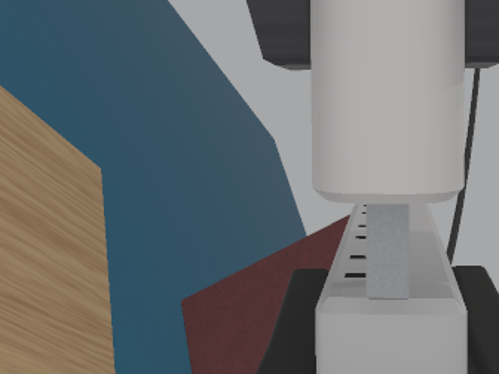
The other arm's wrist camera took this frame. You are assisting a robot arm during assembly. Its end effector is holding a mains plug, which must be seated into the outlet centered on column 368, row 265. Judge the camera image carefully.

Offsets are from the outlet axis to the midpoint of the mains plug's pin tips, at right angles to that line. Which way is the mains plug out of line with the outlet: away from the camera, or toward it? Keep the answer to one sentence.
It is out of line toward the camera.
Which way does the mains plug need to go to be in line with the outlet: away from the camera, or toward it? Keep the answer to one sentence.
It needs to go away from the camera.
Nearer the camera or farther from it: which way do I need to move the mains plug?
Farther from it.
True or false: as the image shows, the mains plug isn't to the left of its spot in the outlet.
True
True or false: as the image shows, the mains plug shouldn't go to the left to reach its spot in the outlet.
False
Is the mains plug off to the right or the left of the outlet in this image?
The right
